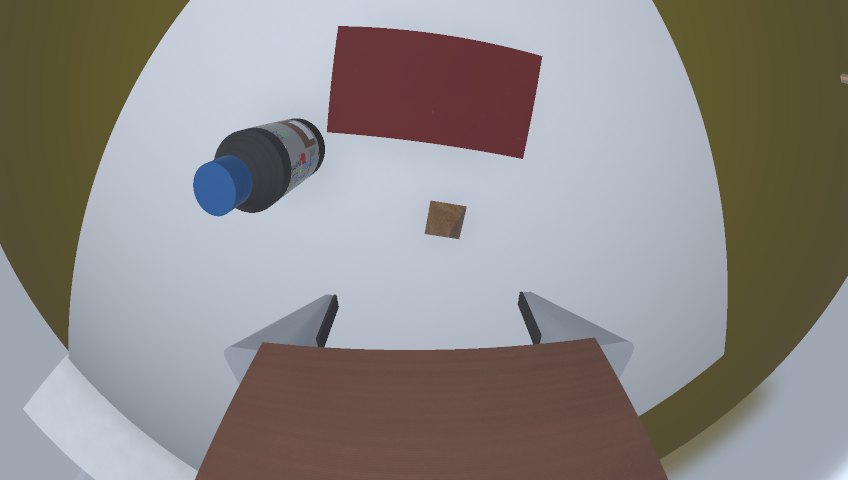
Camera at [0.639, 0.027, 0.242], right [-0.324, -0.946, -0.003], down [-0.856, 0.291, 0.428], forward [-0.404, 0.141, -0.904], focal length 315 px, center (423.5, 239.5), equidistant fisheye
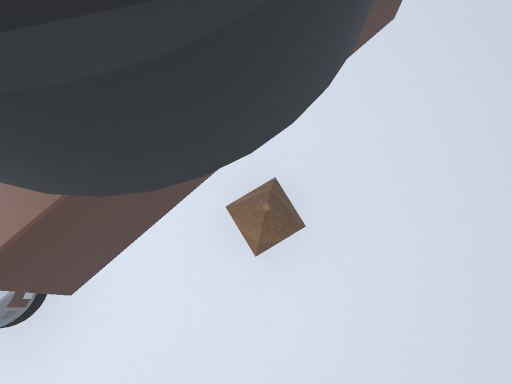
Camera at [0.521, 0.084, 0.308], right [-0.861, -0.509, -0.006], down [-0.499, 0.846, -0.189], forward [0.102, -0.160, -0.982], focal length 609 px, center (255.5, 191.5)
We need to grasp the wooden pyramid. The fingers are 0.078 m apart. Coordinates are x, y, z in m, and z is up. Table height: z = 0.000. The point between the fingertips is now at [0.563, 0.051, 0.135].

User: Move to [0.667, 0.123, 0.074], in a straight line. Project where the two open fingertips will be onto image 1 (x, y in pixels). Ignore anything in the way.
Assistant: [201, 130] and [312, 112]

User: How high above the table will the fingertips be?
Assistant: 0.074 m

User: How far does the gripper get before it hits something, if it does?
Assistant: About 0.064 m

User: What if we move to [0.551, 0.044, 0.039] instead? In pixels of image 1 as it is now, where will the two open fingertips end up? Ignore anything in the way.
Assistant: [387, 230] and [497, 229]

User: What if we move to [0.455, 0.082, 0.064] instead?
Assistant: [386, 359] and [482, 358]

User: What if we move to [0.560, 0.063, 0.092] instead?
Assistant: [341, 265] and [480, 263]

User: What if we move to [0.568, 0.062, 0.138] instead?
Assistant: [309, 303] and [493, 302]

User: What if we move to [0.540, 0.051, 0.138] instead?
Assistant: [359, 344] and [527, 340]

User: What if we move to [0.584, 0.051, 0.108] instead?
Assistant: [332, 233] and [496, 231]

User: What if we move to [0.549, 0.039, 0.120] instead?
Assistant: [379, 299] and [539, 295]

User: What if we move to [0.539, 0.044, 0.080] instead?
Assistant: [387, 275] and [514, 272]
